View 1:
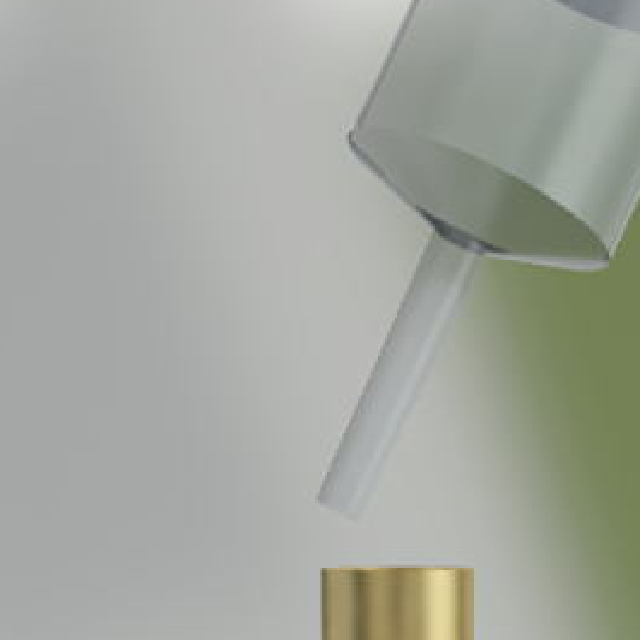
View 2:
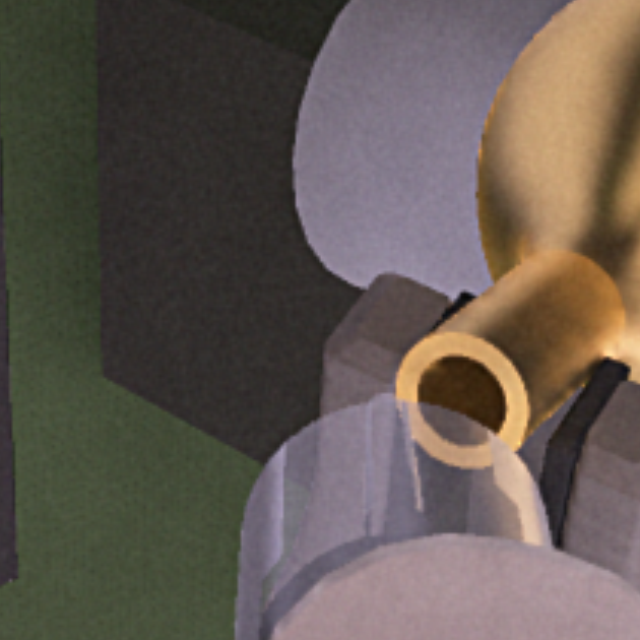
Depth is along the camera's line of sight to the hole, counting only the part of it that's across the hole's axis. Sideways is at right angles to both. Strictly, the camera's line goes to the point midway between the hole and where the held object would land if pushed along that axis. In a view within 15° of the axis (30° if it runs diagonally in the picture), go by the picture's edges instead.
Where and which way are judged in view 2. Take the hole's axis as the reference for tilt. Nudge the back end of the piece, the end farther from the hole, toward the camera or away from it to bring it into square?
Away from it
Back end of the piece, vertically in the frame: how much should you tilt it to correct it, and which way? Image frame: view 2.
17°, up
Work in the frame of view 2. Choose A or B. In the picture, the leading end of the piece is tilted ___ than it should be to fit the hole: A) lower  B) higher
B
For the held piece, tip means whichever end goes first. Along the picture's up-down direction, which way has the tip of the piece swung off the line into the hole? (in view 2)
Upward
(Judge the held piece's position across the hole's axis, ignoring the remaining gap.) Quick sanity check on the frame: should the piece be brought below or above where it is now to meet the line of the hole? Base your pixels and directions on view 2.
Below
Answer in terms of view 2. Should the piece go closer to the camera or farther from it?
Closer
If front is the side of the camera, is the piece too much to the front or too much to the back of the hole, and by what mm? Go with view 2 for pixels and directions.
Too much to the back, 3.2 mm.
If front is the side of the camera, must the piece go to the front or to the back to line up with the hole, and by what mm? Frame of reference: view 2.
To the front, 3.2 mm.
